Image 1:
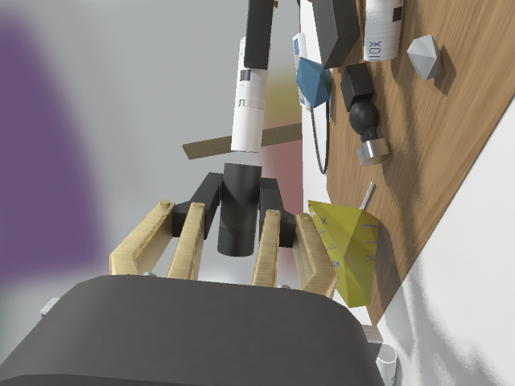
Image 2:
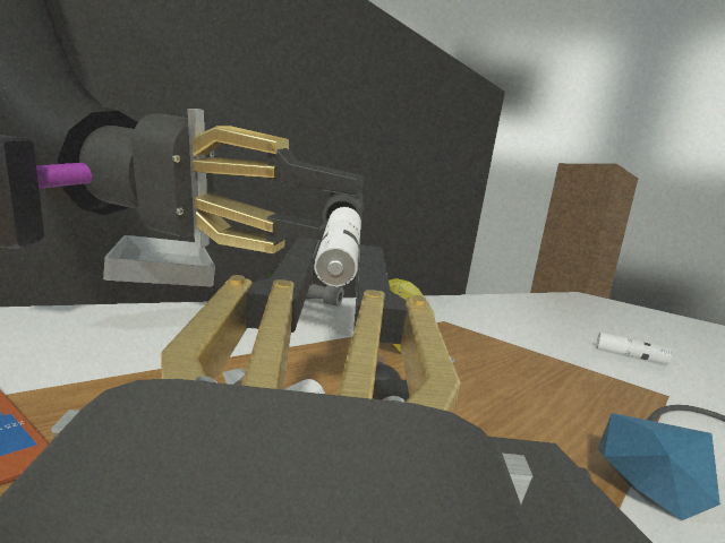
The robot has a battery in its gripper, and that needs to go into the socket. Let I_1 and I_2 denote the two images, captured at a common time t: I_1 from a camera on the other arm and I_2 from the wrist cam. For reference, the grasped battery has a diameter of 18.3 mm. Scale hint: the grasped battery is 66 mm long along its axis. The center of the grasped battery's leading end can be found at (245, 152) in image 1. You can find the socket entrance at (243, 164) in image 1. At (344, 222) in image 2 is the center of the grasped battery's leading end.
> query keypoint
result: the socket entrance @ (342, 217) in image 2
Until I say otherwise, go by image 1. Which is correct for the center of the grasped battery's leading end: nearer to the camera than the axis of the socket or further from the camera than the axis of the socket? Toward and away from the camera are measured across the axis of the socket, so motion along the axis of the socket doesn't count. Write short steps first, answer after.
Image 1: leading end at (245, 152), socket at (243, 164)
Image 2: leading end at (344, 222), socket at (342, 217)
Let g be the gap along the axis, d the offset away from image 1's camera, and s the offset to the right in image 1
s ≈ 0.6 mm
In image 1 it looks 8.0 mm out along the axis: 1.0 g + 0.02 d = 8.0
In image 2 it looks 2.1 mm across the axis (right is positive): 0.99 d + 0.16 s = 2.1
Solving: g = 8.0 mm, d = 2.0 mm
Answer: further
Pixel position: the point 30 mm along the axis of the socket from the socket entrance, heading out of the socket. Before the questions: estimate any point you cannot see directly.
(248, 115)
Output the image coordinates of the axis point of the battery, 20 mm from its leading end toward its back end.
(248, 119)
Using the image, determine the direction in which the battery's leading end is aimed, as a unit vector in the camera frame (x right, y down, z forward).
[-0.10, 0.99, 0.11]
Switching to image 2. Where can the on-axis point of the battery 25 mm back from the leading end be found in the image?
(341, 236)
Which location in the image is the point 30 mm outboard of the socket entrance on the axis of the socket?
(338, 233)
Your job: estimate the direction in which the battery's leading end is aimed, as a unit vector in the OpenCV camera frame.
[0.02, -0.40, 0.92]
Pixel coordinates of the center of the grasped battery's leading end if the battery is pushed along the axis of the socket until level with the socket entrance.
(345, 218)
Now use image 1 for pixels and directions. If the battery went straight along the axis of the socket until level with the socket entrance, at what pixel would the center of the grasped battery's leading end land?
(244, 164)
